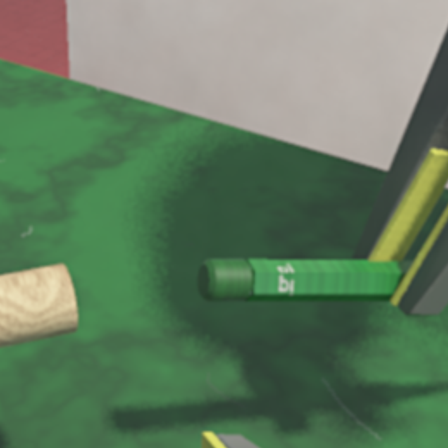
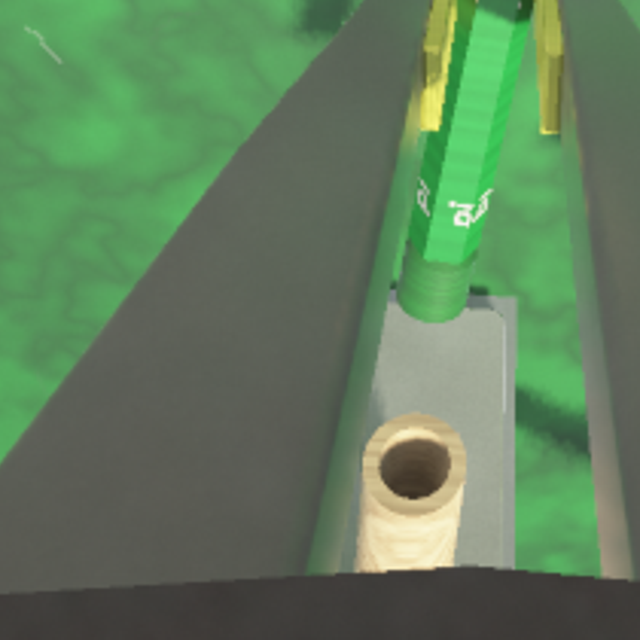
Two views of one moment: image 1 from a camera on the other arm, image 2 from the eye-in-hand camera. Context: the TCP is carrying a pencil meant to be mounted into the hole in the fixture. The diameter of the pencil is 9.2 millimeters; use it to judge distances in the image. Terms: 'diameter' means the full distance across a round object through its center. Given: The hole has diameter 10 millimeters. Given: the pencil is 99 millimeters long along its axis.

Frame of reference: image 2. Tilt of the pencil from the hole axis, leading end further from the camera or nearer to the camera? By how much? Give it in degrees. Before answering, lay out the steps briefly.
If it were straight, the pencil would be seen about 38° from end-on
It's seen about 48° from end-on
Its tail end leans 48 - 38 = 10° further from the camera, so its leading end points nearer to the camera
Final answer: nearer, 10°

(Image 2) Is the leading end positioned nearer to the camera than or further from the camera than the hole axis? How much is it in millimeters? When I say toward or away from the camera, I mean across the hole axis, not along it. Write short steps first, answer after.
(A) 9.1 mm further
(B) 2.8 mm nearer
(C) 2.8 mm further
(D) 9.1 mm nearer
Image 2: leading end at (429, 302), hole at (414, 462)
Image 1: leading end at (203, 280), hole at (68, 298)
Let g be the gap along the axis, d the offset away from image 2's camera, and s the offset to the right in image 2
s ≈ -0.3 mm
In image 2 it looks 17.8 mm out along the axis: 0.52 g + 0.85 d = 17.8
In image 1 it looks 29.1 mm out along the axis: 0.99 g - 0.1 d + 0.13 s = 29.1
Solving: g = 29.7 mm, d = 2.8 mm
Final answer: C

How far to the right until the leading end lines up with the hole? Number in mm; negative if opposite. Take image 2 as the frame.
0.3

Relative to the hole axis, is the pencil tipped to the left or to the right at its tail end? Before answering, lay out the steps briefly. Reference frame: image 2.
Leading end at (429, 302)
30 mm back along its center line: (472, 103)
If it were straight, that would be at (448, 129)
The difference has a component of 21.9 px to the right
At about 8.44 px/mm, that's 21.9 / 8.44 = 2.6 mm
Its tail end leans asin(2.6 / 30) = 5° that way, so its leading end points to the left
Final answer: right
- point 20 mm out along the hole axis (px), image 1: (160, 280)
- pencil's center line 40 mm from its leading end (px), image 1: (374, 281)
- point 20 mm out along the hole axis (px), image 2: (424, 370)
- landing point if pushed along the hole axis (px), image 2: (414, 443)
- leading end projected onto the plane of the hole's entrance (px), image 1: (68, 307)
